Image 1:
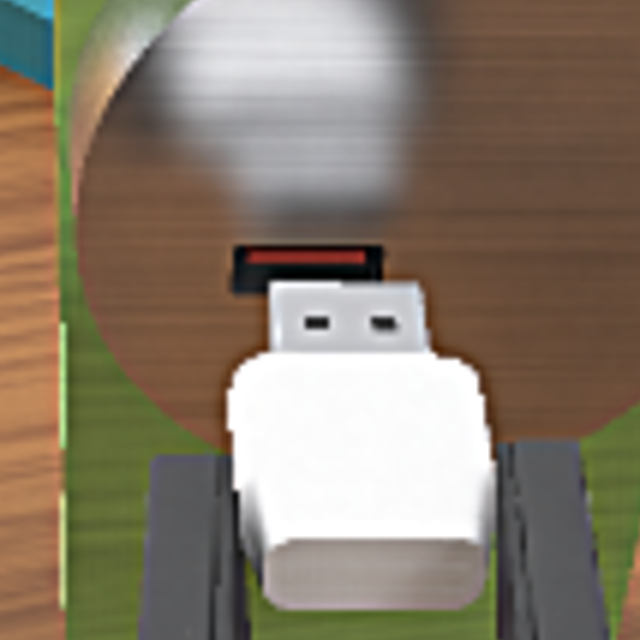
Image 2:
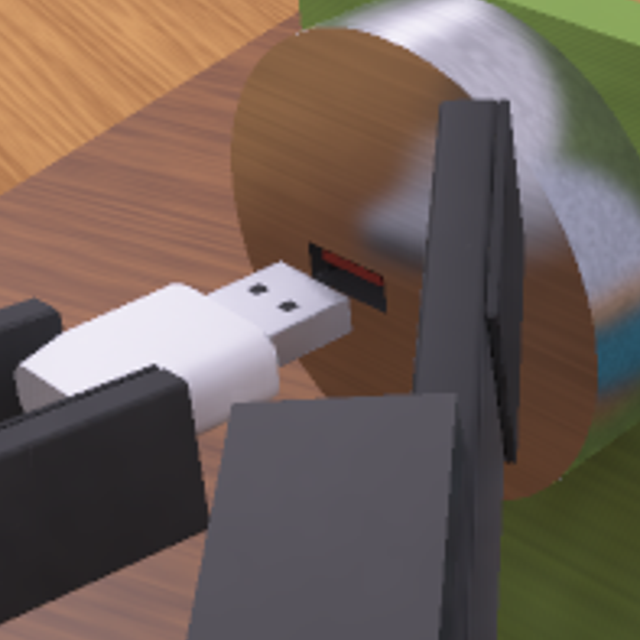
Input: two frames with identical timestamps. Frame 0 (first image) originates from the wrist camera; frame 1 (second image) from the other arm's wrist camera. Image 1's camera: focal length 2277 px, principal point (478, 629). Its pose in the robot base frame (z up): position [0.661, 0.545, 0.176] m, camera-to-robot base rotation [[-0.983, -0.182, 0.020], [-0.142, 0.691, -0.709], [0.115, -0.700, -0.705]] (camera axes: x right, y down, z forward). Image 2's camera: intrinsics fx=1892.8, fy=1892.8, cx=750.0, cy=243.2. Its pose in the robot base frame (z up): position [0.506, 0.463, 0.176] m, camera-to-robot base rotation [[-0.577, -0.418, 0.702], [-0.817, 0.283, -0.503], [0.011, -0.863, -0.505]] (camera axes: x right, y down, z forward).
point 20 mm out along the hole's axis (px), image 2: (207, 353)
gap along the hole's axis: 6.2 mm
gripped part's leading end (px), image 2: (316, 295)

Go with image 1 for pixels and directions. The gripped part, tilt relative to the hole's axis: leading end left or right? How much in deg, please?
3° right

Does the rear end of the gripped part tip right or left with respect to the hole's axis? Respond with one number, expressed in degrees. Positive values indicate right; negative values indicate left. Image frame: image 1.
-3
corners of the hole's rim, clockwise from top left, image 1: (232, 246), (385, 245), (380, 295), (230, 296)
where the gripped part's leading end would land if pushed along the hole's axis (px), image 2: (358, 272)
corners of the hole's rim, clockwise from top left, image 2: (307, 241), (383, 276), (387, 314), (312, 278)

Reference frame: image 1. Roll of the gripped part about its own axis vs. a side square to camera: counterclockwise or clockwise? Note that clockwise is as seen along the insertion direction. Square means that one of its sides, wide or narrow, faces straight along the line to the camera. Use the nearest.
clockwise
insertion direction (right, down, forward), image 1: [-0.16, -0.71, 0.68]
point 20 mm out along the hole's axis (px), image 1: (336, 428)
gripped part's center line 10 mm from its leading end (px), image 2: (242, 330)

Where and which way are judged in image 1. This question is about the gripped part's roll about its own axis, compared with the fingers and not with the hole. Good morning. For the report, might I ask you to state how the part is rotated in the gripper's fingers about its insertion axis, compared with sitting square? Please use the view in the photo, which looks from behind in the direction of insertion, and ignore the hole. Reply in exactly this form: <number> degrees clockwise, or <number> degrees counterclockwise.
6 degrees clockwise

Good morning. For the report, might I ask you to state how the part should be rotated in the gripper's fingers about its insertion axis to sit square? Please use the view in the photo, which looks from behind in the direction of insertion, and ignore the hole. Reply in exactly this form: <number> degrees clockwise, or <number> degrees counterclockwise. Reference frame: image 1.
6 degrees counterclockwise

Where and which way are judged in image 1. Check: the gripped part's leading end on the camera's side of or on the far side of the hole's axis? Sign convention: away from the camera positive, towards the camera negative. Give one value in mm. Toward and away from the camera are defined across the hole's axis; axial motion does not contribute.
-0.9

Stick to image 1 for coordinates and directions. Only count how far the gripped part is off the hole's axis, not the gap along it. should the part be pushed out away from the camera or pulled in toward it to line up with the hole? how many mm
pushed out away from the camera, 0.9 mm
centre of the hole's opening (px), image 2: (347, 277)

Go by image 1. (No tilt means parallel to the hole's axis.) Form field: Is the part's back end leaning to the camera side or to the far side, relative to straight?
The back end leans 2° to the camera side.

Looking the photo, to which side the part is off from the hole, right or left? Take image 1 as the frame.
Right

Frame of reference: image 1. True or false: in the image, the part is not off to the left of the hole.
True
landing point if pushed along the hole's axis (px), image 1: (334, 257)
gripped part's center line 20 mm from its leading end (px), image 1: (362, 464)
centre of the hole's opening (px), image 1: (307, 271)
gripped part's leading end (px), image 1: (343, 303)
